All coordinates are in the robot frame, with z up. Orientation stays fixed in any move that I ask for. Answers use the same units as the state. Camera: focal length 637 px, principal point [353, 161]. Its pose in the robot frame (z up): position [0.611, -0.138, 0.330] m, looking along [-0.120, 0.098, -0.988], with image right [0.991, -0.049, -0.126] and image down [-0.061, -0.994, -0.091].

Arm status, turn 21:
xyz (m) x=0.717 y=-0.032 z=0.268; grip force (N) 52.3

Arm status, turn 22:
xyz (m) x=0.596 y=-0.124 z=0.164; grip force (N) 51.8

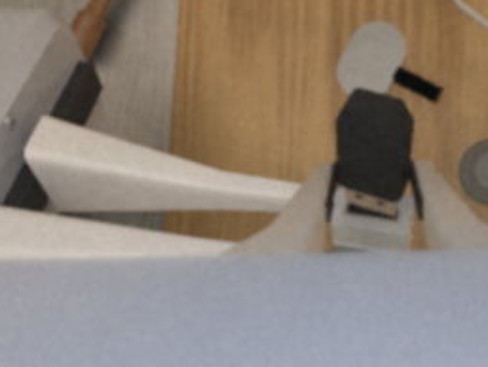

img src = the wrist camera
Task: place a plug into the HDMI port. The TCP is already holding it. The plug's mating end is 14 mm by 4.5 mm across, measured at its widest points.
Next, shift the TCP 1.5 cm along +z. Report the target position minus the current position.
x=0.000 y=0.000 z=0.015
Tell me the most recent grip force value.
51.8 N
